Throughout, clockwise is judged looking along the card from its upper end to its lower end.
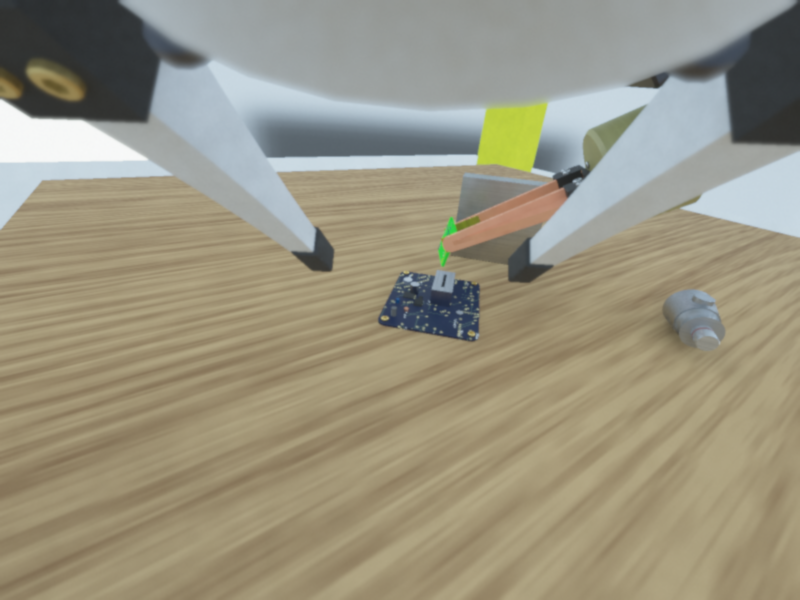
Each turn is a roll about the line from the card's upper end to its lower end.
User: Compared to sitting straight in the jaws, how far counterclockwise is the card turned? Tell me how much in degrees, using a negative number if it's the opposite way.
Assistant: 18
